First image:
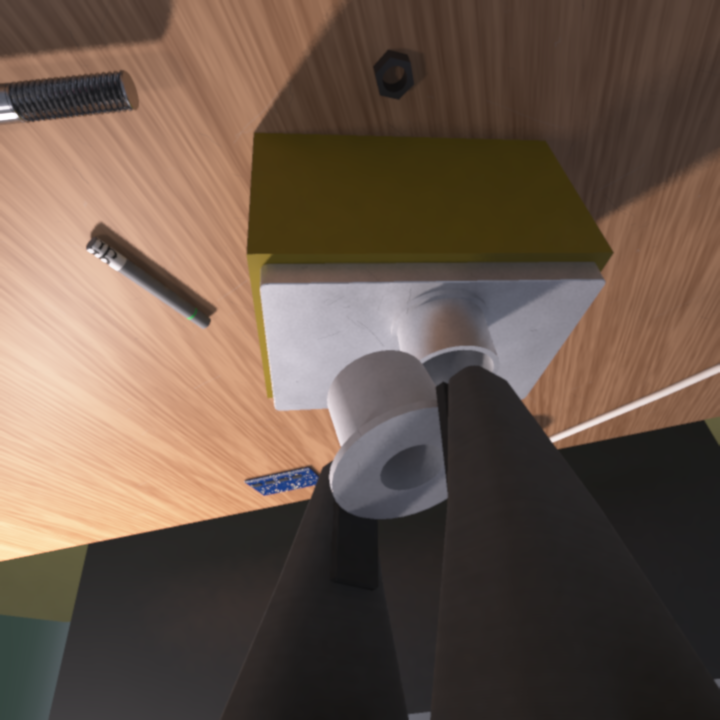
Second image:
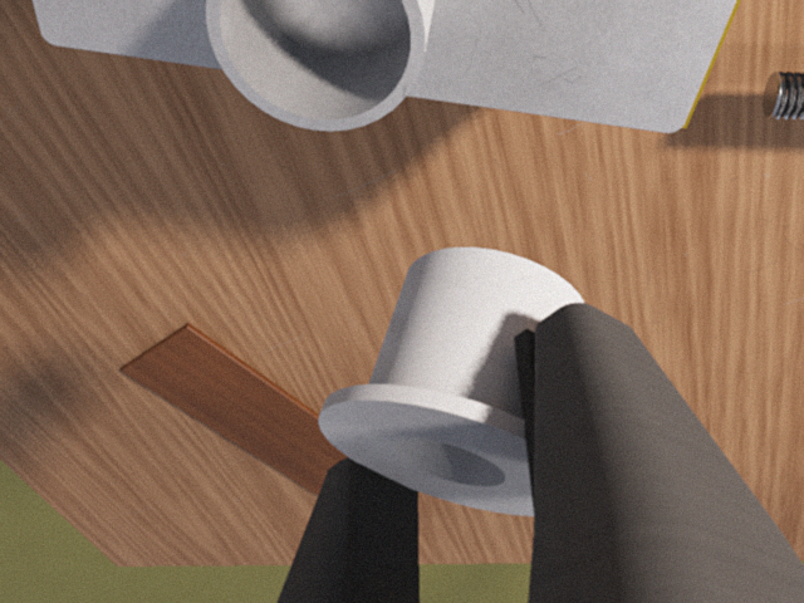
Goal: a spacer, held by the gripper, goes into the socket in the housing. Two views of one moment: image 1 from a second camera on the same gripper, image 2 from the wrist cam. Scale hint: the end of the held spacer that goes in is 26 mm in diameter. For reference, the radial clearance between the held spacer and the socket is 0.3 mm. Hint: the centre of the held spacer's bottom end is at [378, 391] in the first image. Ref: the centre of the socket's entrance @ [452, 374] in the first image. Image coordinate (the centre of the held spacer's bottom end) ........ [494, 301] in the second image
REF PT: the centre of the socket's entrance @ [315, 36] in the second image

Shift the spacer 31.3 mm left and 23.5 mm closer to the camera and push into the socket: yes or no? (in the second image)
No. Tilt the spacer's tail end 8° right and 16° closer to the camera, pivoting on its leading end. Then make that move, and slide it straight in.
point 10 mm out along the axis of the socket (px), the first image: [459, 400]
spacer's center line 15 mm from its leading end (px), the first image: [398, 435]
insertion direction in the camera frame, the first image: [-0.10, -0.81, 0.58]
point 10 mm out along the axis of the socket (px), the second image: [300, 73]
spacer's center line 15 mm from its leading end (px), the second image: [467, 397]
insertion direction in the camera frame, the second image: [0.13, -0.71, 0.70]
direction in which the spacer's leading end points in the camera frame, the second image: [0.30, -0.83, 0.47]
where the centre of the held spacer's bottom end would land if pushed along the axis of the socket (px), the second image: [498, 208]
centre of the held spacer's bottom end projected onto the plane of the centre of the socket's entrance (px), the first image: [368, 327]
